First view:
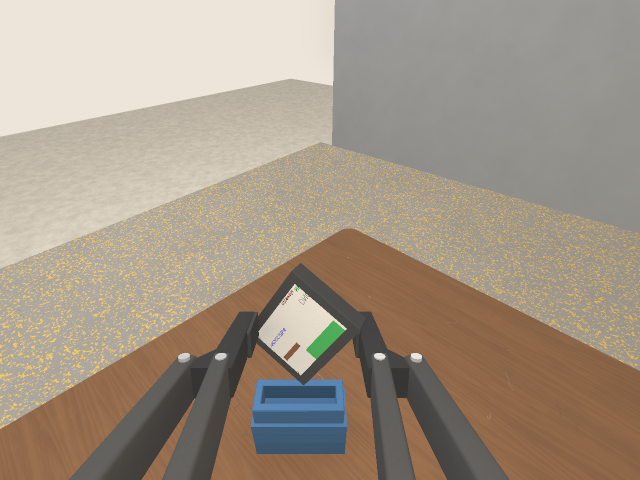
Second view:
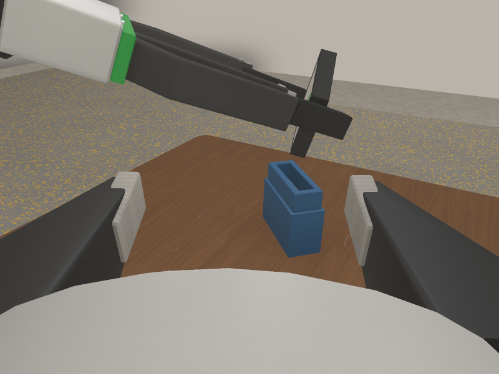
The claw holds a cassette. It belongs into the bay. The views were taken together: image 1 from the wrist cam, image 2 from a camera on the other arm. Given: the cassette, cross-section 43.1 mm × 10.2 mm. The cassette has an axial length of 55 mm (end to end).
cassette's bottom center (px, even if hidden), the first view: (278, 354)
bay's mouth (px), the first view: (299, 394)
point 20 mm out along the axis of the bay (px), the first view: (297, 374)
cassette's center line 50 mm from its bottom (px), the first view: (324, 301)
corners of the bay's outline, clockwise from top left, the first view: (263, 385), (335, 385), (336, 403), (260, 403)
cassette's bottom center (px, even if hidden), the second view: (301, 133)
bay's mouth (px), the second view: (293, 175)
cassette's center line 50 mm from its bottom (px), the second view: (322, 79)
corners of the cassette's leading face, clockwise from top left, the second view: (300, 110), (312, 113), (303, 157), (290, 154)
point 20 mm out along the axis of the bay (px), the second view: (296, 149)
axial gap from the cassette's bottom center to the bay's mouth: 26.9 mm
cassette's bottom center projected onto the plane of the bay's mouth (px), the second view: (298, 168)
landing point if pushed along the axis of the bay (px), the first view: (281, 381)

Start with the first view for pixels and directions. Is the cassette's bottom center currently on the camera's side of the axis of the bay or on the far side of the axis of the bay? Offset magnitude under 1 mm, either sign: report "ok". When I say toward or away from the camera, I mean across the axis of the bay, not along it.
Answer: far side

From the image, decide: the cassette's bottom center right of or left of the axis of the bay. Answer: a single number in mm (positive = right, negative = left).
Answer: -9.8

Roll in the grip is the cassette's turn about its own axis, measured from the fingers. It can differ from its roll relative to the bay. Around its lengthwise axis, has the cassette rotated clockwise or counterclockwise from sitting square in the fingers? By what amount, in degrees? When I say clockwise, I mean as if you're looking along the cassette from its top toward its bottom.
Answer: clockwise, 27°

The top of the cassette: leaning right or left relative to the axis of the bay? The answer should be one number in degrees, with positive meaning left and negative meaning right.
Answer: -30

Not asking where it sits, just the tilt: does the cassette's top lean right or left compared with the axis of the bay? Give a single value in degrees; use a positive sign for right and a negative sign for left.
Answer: 30

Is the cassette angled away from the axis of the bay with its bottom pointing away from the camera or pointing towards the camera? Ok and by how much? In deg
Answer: away, 7°

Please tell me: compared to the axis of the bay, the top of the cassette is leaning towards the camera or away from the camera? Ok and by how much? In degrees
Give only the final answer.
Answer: towards, 7°

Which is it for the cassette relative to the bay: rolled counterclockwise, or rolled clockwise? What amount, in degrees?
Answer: clockwise, 27°

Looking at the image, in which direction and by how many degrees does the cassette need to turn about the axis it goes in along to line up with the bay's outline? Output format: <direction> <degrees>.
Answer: counterclockwise 27

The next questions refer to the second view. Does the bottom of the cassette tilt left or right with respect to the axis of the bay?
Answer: left

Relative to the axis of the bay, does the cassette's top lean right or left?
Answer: right

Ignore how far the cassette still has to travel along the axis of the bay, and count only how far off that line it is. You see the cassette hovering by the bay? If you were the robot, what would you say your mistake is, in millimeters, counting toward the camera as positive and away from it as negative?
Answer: -13.7 mm

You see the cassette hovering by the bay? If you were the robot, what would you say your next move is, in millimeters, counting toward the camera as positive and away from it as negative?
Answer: +13.7 mm
